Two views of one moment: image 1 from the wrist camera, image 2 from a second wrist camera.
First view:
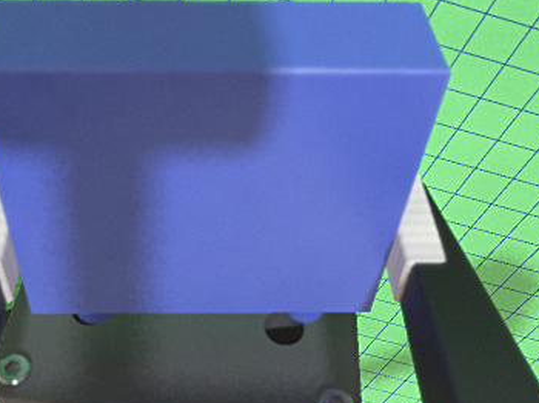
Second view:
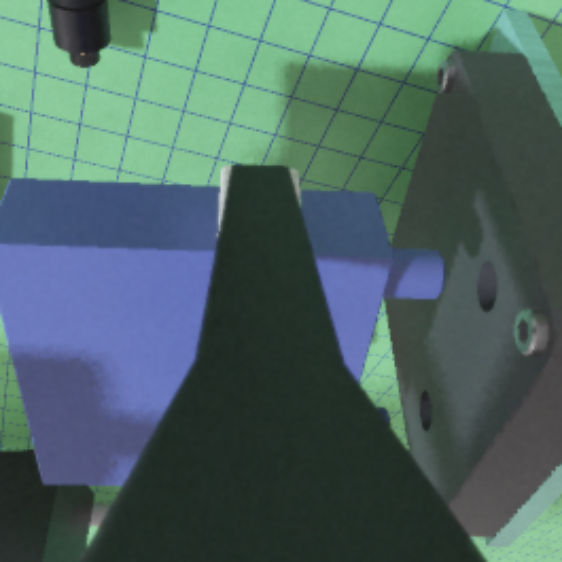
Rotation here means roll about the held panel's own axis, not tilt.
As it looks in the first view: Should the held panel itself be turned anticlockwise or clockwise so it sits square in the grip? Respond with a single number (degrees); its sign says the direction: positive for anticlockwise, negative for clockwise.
-1
